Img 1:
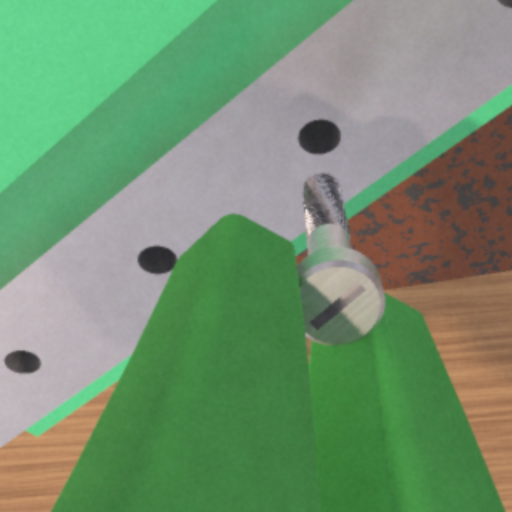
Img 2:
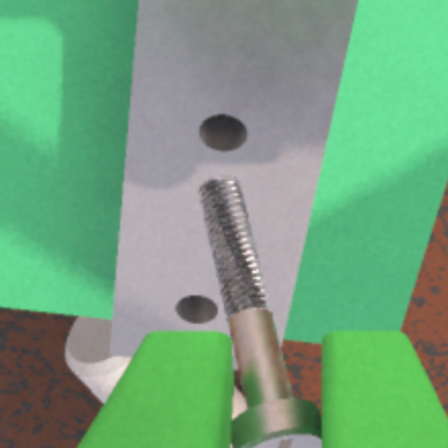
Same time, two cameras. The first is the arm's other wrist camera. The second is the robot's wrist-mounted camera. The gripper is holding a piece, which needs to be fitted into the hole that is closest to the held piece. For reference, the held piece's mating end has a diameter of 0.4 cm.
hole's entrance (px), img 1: x=319, y=137
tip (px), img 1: x=321, y=190
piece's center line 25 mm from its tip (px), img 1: x=336, y=299
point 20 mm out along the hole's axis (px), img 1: x=336, y=269
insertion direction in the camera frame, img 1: [-0.07, -0.74, 0.67]
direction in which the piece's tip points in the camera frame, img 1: [-0.03, -0.47, 0.88]
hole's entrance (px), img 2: x=223, y=133
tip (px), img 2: x=218, y=187
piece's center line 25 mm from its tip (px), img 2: x=278, y=439
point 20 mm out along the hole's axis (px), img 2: x=209, y=287
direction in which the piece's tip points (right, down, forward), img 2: [-0.23, -0.85, 0.47]
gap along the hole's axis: 8.1 mm
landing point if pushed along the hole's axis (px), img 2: x=224, y=128
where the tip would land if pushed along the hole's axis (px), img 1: x=315, y=140
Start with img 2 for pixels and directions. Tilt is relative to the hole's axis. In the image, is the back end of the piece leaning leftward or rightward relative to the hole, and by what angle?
Rightward, 15°
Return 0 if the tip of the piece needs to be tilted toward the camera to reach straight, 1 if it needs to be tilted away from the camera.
1
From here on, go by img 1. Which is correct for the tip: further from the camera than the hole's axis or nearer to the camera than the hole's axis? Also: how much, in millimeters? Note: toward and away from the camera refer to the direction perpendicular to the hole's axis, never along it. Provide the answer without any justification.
further, 0.3 mm
